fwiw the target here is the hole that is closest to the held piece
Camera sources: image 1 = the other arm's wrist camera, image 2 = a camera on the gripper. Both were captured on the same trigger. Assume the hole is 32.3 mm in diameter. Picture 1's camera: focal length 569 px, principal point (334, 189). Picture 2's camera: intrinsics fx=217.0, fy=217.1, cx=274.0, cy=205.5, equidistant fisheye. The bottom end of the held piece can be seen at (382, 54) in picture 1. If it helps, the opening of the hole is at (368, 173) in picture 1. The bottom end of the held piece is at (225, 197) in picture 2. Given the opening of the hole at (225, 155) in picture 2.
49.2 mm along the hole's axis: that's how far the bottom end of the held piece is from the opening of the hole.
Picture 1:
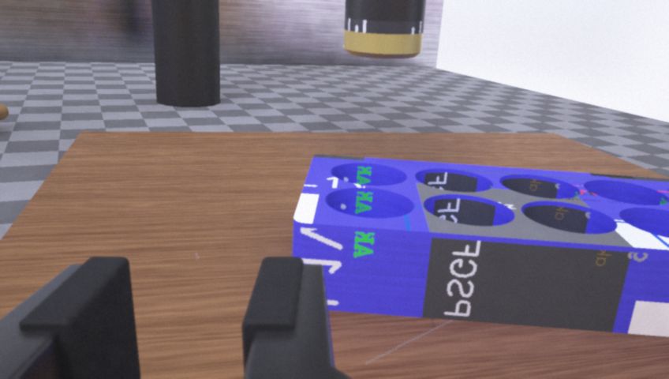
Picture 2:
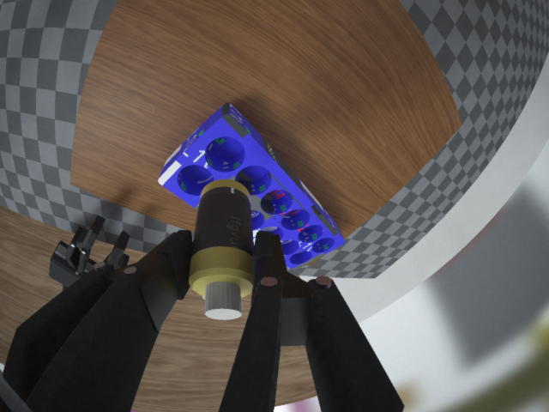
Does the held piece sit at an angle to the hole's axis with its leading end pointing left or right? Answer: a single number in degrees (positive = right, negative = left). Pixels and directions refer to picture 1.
1
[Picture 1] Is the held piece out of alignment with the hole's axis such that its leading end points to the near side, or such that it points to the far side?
Far side
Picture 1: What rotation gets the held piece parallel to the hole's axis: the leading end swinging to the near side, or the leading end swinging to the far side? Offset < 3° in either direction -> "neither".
neither
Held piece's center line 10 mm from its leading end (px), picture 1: (383, 27)
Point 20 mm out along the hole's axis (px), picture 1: (372, 126)
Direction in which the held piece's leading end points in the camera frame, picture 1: [-0.03, 0.93, 0.35]
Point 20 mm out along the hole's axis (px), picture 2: (224, 169)
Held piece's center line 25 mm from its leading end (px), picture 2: (223, 228)
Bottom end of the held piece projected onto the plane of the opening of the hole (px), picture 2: (225, 156)
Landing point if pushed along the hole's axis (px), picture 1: (372, 174)
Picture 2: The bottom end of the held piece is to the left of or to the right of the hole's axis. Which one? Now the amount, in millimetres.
0 mm
